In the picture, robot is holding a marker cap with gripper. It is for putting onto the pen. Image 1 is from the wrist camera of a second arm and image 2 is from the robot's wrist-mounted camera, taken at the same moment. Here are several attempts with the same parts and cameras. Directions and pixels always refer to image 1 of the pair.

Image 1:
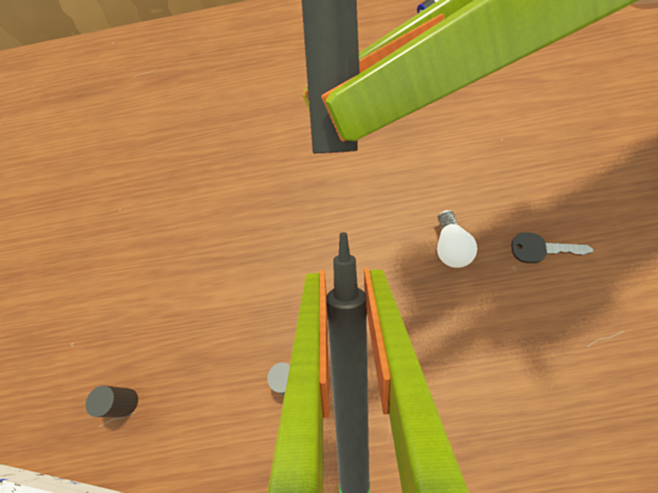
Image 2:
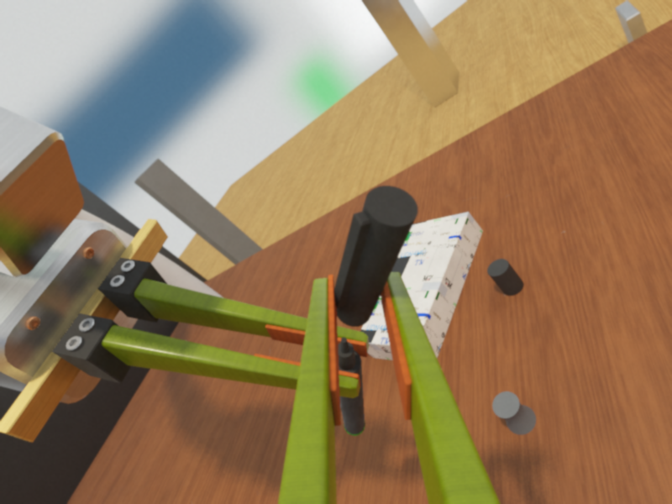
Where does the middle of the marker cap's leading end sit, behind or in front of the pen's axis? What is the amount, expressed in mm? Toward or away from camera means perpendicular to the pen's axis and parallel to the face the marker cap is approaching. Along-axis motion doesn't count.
behind, 3.8 mm
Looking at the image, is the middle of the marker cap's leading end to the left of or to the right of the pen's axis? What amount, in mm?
left, 1.0 mm
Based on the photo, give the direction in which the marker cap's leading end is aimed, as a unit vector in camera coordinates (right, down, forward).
[0.06, 0.97, 0.25]

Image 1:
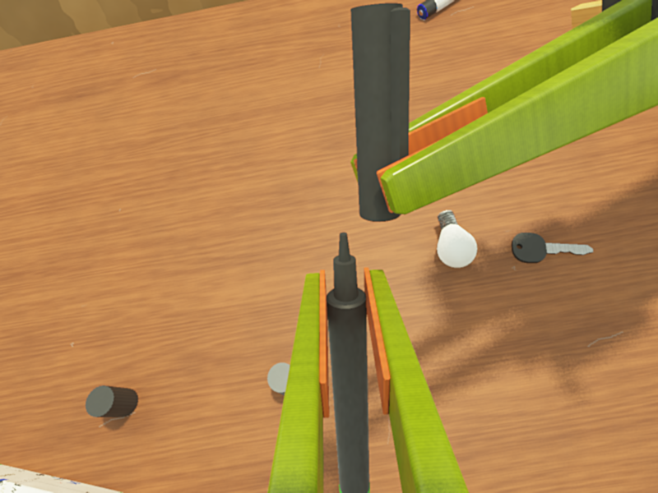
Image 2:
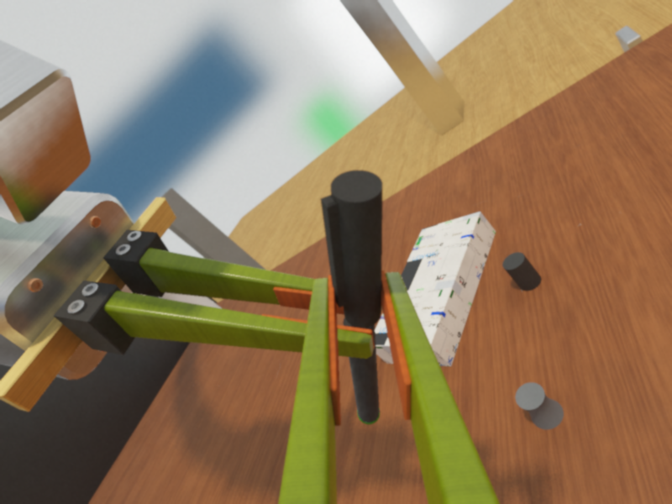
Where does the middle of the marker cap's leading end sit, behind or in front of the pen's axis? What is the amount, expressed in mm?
behind, 5.5 mm
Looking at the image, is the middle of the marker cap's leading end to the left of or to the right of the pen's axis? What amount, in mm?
right, 9.6 mm
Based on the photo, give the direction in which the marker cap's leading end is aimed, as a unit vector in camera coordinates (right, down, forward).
[0.07, 0.90, 0.42]

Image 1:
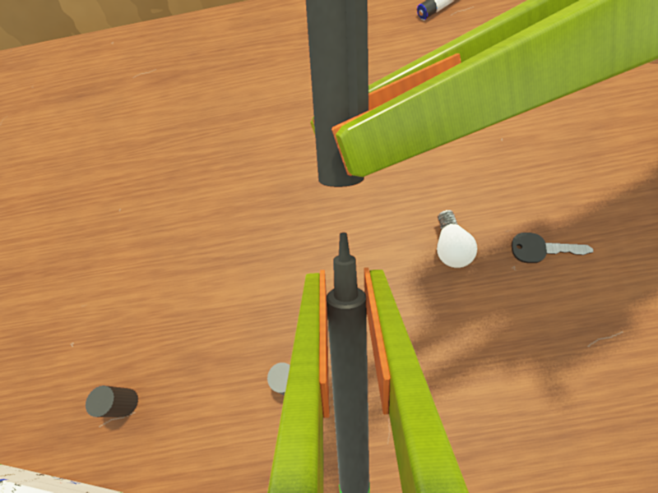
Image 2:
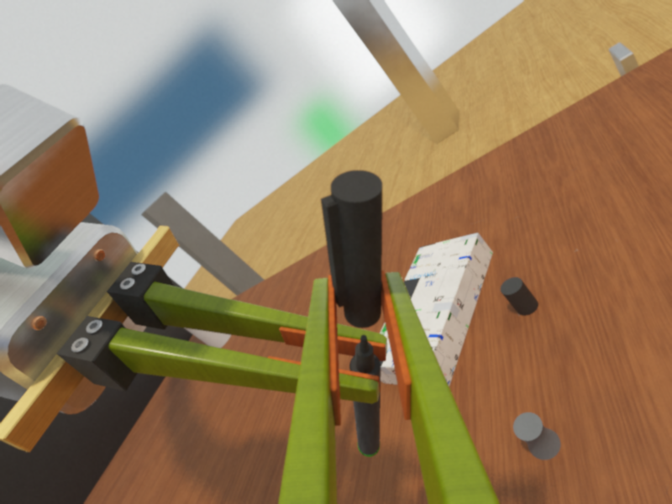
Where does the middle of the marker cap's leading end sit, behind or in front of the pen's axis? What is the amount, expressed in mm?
0.0 mm
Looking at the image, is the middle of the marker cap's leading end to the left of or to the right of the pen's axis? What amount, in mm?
right, 0.1 mm
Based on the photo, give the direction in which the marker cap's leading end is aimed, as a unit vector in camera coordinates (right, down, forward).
[0.05, 0.90, 0.44]
